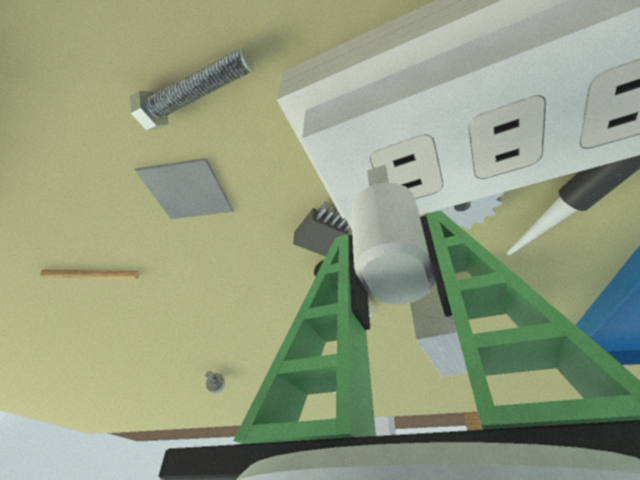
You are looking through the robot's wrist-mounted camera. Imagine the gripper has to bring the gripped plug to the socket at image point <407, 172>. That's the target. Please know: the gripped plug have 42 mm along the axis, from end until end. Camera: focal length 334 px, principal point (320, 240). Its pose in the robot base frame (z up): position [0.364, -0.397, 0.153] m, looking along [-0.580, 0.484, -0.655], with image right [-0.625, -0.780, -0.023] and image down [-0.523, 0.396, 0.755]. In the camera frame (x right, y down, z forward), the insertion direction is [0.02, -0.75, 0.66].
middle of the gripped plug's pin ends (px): (381, 182)
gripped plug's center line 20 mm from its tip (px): (387, 223)
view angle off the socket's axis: 39°
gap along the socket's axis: 14.8 mm
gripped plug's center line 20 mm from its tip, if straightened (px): (387, 223)
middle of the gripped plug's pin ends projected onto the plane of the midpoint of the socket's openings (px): (377, 157)
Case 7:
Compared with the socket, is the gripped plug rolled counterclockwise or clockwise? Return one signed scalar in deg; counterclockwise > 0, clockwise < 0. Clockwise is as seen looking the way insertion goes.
-1
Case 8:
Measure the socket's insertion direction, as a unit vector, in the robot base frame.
[0.00, 0.00, -1.00]
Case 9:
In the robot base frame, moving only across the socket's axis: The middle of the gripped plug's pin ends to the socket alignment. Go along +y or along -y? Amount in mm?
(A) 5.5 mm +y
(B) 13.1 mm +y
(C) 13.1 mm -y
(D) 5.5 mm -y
D
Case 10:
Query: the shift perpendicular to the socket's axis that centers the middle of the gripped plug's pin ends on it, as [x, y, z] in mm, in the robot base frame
[-13.6, -5.5, 0.0]
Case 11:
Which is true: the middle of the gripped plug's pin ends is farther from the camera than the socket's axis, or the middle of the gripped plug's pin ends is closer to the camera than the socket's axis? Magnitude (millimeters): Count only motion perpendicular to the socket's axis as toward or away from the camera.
10.8 mm closer
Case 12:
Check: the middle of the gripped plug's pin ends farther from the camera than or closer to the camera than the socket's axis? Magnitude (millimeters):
10.8 mm closer
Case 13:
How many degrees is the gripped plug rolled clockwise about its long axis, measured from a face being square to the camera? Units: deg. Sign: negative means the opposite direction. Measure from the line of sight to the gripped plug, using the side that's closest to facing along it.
-8
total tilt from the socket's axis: 0°
